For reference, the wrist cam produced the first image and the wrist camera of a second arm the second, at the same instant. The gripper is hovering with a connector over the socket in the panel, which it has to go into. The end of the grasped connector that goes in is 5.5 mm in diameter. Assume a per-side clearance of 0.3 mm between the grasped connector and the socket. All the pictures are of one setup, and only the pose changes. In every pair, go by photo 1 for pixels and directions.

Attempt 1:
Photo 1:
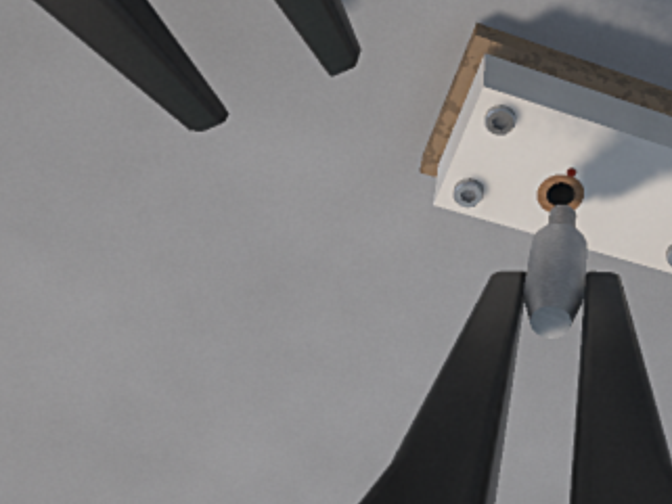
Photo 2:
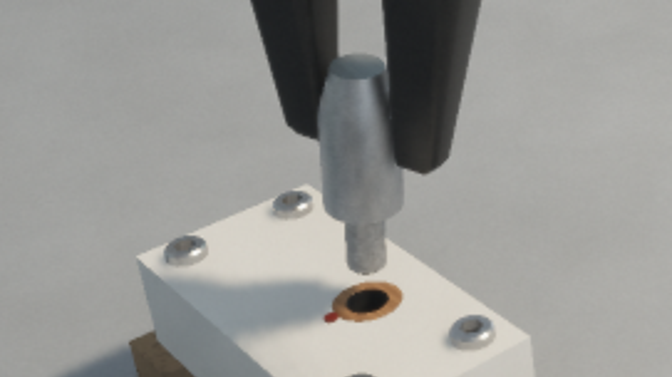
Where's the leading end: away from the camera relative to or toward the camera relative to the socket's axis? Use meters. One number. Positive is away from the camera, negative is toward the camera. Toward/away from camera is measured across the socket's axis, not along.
0.0014
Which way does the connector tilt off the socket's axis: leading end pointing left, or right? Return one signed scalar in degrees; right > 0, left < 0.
7
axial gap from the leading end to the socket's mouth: 0.0049 m

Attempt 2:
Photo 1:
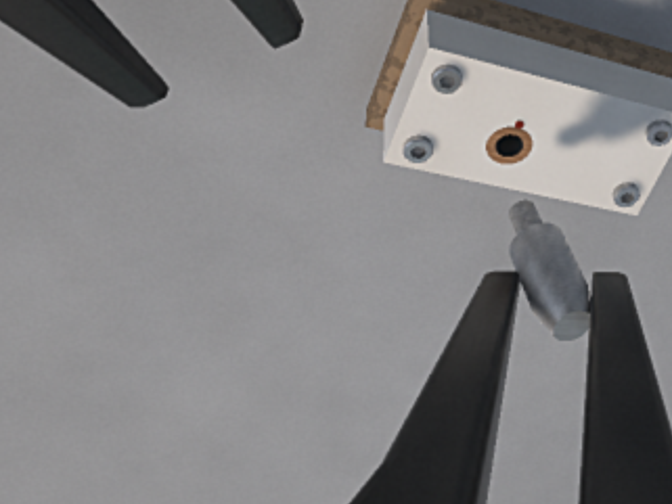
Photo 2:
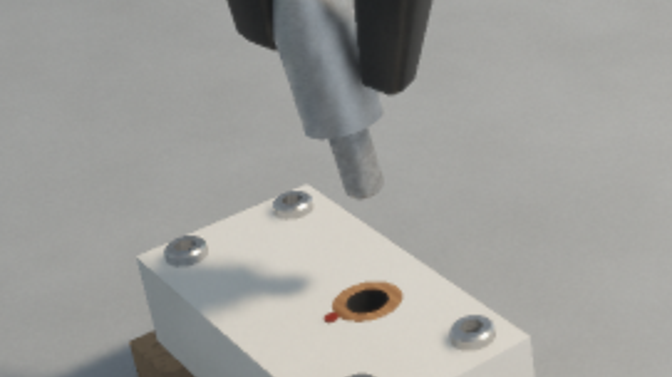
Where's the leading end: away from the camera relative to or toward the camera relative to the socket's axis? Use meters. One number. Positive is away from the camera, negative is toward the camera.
0.0044
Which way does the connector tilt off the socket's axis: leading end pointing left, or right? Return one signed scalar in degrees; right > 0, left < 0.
-9
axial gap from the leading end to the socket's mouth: 0.0152 m

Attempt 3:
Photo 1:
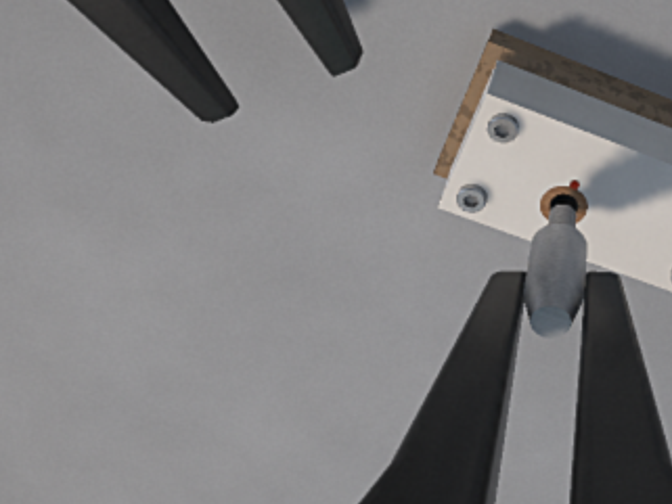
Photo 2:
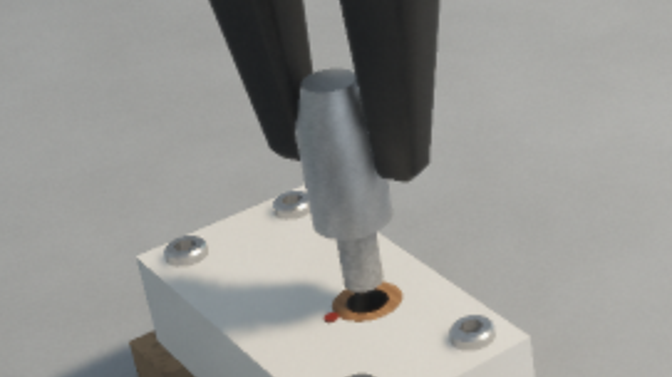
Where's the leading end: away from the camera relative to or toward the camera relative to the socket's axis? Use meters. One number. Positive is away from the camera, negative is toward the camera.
0.0000
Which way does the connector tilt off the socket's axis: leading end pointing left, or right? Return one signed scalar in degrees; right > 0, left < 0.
0
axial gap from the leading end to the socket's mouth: 0.0027 m

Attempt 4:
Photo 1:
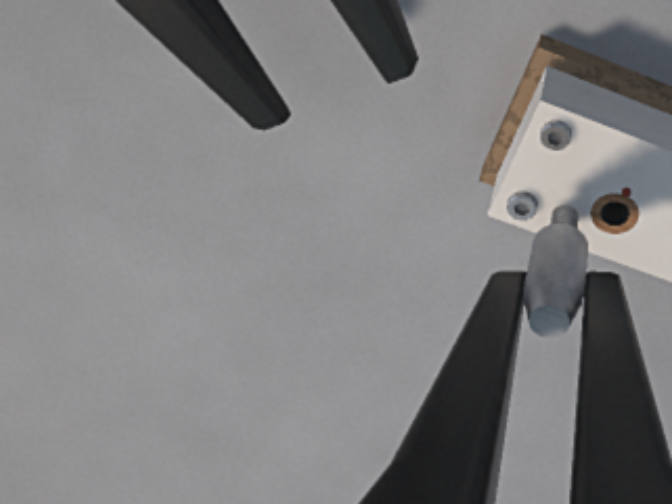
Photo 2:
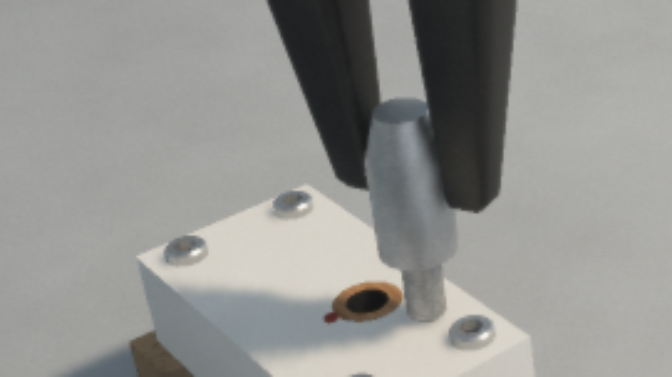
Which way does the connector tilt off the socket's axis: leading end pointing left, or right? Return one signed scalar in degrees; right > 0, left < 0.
1
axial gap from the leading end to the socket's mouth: 0.0002 m

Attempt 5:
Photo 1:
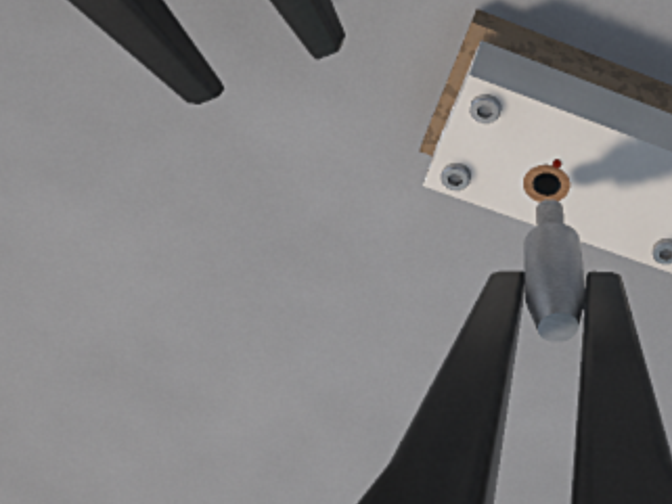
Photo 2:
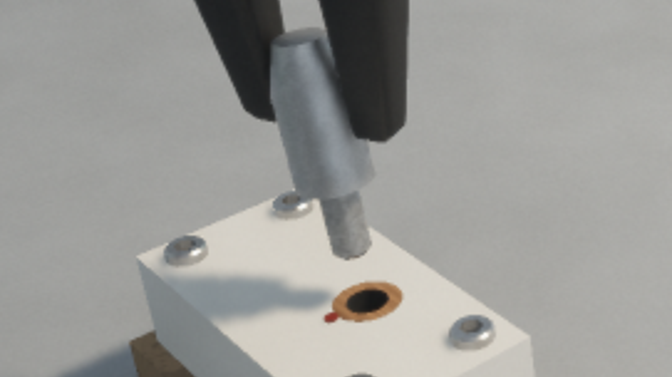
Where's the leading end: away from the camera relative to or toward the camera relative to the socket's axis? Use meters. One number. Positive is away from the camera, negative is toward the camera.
0.0001
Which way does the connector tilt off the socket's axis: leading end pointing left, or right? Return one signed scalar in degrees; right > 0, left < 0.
-7
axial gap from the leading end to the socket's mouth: 0.0077 m
